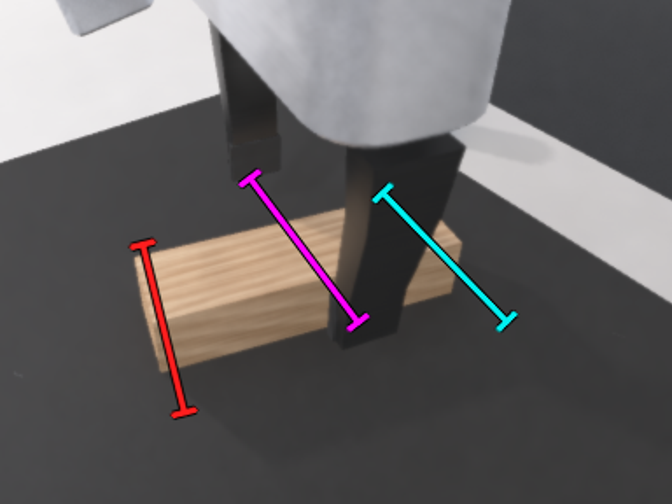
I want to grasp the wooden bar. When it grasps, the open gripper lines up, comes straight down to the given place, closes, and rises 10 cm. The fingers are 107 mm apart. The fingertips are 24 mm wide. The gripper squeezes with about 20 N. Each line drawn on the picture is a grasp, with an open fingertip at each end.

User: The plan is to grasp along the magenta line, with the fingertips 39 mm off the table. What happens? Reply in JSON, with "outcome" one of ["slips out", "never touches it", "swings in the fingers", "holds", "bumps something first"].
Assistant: {"outcome": "never touches it"}
